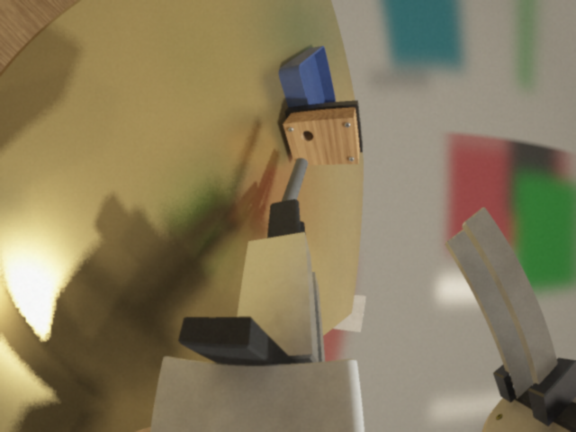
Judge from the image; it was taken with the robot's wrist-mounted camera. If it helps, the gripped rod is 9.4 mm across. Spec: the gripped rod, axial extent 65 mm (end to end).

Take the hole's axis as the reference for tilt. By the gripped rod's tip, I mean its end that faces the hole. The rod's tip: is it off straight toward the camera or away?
Toward, by 10°.

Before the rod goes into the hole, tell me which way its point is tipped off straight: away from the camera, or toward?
Toward

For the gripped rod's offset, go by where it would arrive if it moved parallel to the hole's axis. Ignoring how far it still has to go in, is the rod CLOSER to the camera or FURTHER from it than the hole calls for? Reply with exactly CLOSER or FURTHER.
FURTHER

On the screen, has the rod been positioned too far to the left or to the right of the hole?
It has been positioned too far to the right.

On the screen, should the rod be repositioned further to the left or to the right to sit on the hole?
It should be repositioned further to the left.

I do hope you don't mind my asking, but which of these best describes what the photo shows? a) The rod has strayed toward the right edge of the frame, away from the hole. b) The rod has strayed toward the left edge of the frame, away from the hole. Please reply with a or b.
a
